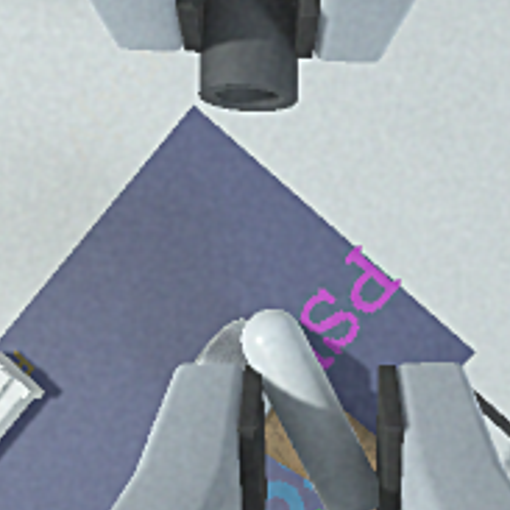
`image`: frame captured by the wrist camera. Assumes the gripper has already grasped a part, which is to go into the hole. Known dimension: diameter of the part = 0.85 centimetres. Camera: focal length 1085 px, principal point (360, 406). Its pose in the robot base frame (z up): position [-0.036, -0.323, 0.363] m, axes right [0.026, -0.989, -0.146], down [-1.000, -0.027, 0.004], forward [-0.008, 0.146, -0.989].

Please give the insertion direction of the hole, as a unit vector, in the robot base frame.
[1.00, 0.00, -0.01]

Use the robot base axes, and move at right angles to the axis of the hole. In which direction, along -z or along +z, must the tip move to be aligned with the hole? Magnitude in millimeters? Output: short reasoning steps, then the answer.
Move right ≈ -2.2 mm, along [0.00, -0.97, -0.25]
Move to the far side ≈ 2.0 mm, along [-0.01, 0.25, -0.97]
z: -2.2 × -0.25 + 2.0 × -0.97 = -1.4 mm
So: -z, 1.4 mm

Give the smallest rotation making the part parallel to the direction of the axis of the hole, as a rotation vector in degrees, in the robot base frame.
[0, 9, -27]

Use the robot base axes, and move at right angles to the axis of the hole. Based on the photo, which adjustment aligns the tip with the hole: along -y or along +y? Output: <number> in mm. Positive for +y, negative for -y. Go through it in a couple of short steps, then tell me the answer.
Move right ≈ -2.2 mm, along [0.00, -0.97, -0.25]
Move to the far side ≈ 2.0 mm, along [-0.01, 0.25, -0.97]
y: -2.2 × -0.97 + 2.0 × 0.25 = 2.6 mm
So: 2.6

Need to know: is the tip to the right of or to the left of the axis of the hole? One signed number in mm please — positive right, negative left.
2.2

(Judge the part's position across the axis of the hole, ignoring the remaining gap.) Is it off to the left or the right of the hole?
right

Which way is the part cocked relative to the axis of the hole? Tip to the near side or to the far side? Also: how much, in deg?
Near side, 2 degrees
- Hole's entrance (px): (248, 98)
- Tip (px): (258, 312)
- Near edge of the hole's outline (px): (248, 89)
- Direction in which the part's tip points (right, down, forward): [-0.45, -0.89, -0.08]
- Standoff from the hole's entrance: 29.7 mm
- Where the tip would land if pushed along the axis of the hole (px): (264, 95)
